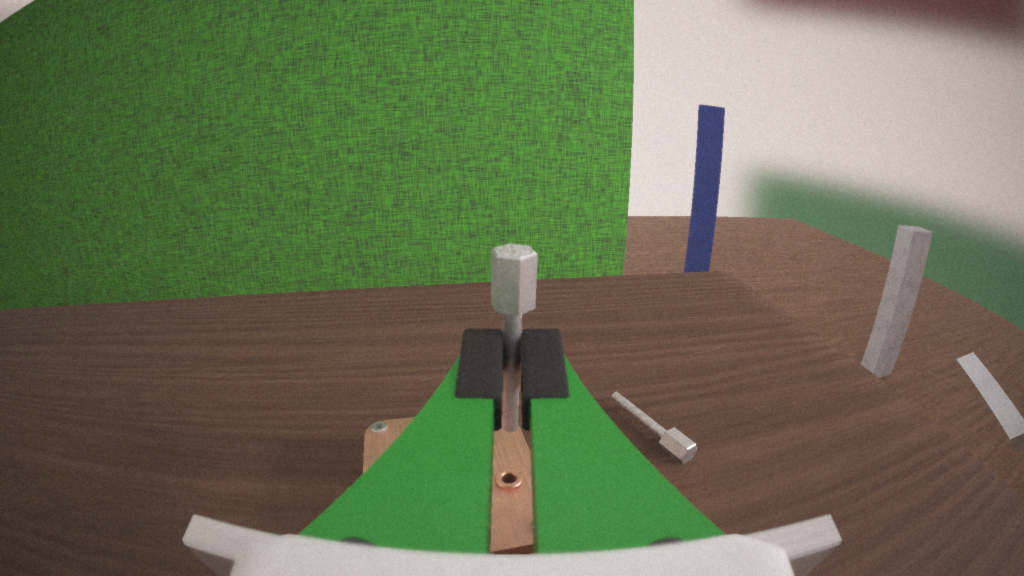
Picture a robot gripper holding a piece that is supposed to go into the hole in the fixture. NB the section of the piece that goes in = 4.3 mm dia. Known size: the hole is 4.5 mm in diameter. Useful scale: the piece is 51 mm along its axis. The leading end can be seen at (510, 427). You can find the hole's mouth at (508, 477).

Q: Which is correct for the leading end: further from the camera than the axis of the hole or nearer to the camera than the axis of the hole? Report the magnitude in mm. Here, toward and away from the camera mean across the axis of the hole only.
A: nearer, 3 mm
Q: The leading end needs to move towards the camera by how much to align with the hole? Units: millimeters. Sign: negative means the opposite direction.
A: -3
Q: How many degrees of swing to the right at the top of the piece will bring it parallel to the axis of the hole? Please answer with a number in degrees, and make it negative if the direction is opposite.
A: -1
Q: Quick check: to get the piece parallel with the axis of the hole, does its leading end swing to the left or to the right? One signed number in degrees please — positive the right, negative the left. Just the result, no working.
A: +1
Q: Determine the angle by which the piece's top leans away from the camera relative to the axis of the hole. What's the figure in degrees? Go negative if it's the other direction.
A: -2
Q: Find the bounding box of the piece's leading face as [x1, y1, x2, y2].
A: [502, 422, 517, 432]
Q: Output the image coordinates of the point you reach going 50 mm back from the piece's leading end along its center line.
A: (514, 252)
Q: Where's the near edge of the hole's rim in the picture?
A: (508, 482)
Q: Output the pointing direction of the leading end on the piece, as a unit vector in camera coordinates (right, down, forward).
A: [-0.02, 0.92, 0.40]
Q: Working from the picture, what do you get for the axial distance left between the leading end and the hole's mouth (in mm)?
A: 23 mm
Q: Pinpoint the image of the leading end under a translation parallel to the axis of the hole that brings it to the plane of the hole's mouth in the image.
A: (510, 484)
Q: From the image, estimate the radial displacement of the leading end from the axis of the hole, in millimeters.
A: 3 mm
